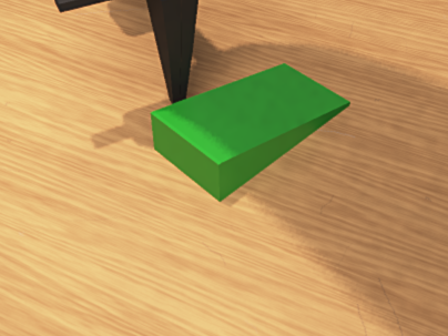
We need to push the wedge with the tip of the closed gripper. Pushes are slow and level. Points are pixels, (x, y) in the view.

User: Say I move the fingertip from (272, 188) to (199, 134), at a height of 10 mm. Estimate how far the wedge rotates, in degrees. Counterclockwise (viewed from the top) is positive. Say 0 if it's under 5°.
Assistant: -32
